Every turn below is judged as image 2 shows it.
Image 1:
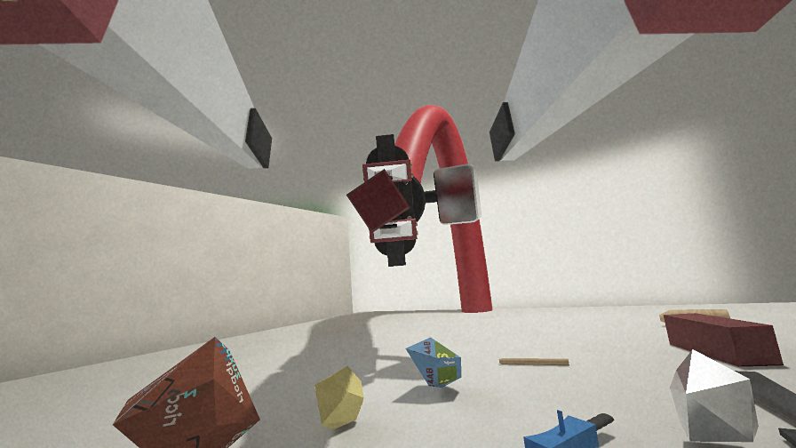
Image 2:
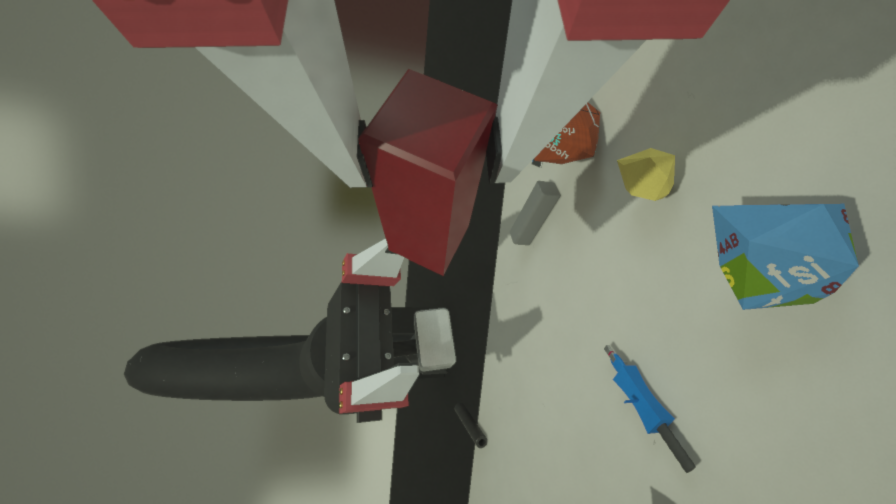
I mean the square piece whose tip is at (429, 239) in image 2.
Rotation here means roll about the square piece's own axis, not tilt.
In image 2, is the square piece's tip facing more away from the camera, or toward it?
Away

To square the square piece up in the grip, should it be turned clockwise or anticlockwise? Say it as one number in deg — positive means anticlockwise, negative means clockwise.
+28
